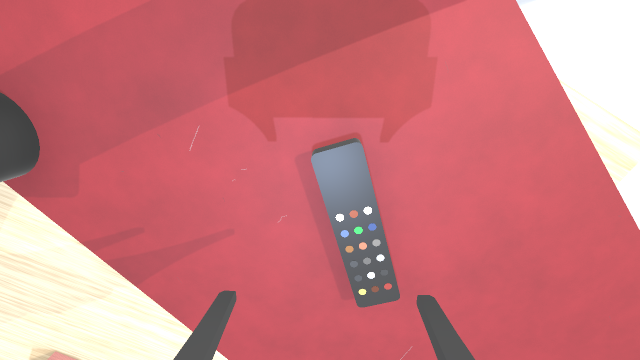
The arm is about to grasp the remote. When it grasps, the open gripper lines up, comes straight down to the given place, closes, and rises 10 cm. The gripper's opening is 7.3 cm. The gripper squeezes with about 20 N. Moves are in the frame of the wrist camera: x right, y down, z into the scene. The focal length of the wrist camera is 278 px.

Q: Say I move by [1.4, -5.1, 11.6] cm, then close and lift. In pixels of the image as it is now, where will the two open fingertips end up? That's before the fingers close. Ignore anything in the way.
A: [295, 174] and [384, 175]

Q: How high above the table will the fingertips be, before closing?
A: 1.0 cm

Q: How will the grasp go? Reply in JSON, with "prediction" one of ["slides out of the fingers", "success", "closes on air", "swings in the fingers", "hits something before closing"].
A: {"prediction": "success"}

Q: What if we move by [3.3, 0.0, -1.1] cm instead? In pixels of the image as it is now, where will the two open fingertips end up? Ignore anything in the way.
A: [318, 306] and [519, 311]

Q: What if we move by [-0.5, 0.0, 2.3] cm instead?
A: [239, 275] and [389, 278]
